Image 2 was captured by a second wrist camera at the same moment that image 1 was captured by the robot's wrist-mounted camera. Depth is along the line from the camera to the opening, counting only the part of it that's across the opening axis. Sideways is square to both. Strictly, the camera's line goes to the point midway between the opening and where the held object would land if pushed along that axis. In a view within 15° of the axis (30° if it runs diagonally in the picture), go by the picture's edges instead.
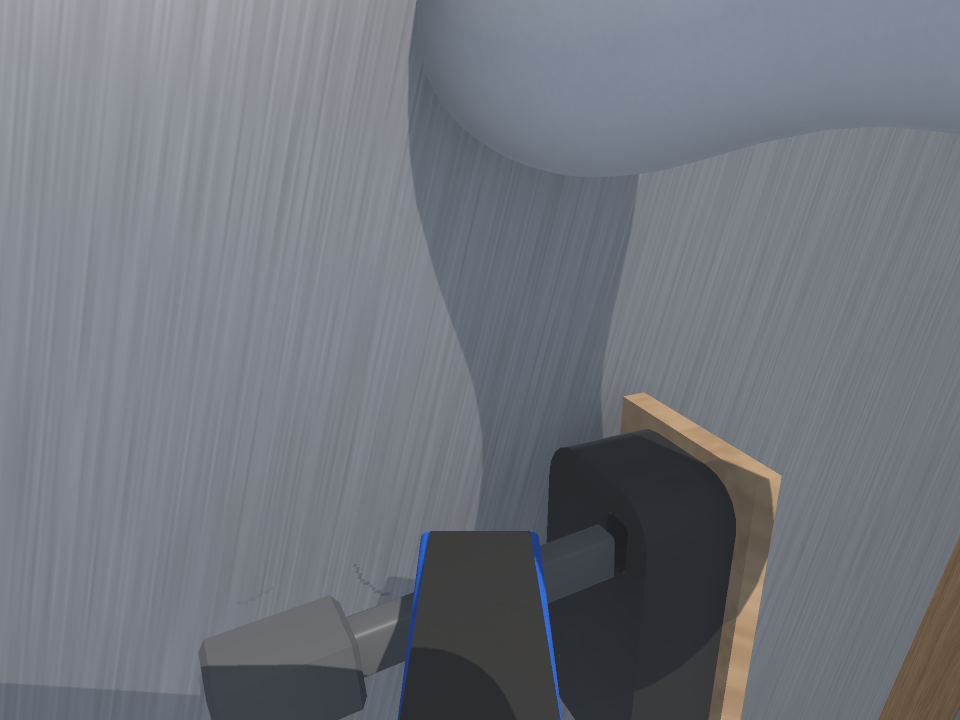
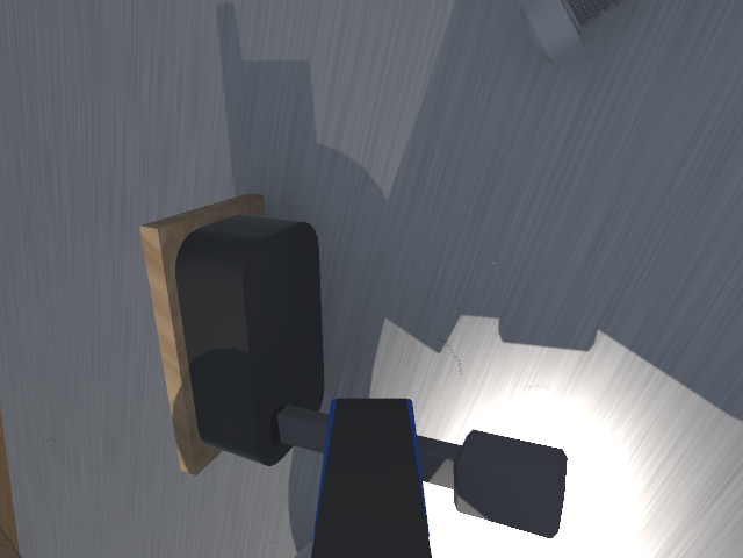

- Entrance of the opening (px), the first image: [615, 542]
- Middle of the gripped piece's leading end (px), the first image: [607, 550]
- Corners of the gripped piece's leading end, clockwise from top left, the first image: [598, 521], [616, 537], [616, 578], [598, 561]
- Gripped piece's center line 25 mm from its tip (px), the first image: [469, 603]
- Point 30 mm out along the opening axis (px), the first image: [445, 592]
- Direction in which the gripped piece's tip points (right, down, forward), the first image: [0.90, -0.22, 0.38]
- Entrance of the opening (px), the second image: [279, 424]
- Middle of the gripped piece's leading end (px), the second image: [283, 423]
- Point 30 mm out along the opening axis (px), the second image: [395, 460]
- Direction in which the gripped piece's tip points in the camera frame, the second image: [-0.90, -0.09, 0.43]
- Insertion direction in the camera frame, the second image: [-0.91, -0.15, 0.39]
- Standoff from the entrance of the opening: 1.5 mm
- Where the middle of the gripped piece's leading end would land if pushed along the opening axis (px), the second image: [278, 421]
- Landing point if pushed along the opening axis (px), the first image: [614, 547]

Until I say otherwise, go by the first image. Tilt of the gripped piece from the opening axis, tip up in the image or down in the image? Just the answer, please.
Up

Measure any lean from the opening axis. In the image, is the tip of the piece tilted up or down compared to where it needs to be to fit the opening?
up

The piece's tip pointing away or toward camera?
toward

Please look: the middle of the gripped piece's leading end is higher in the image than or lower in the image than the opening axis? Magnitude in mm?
0.7 mm lower

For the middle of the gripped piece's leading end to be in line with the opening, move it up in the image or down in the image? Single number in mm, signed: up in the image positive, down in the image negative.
0.7

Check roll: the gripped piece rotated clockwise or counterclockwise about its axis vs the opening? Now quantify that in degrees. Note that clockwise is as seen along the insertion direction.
0.0°

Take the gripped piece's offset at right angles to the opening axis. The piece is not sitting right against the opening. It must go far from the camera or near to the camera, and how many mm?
Near to the camera, by 0.6 mm.

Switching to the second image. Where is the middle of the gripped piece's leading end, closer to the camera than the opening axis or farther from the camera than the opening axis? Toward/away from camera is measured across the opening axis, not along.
Closer

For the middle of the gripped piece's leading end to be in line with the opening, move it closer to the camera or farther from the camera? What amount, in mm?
0.6 mm farther

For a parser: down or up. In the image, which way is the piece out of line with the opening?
up
